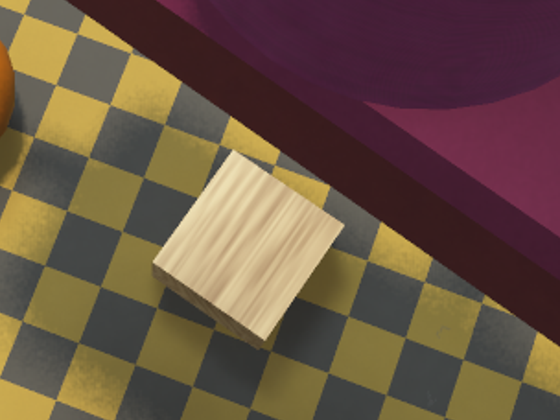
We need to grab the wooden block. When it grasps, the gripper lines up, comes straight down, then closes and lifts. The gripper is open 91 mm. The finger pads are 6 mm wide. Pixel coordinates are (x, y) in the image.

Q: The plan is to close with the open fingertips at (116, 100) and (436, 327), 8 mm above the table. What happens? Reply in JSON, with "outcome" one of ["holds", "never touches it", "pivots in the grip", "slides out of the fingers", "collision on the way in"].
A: {"outcome": "holds"}
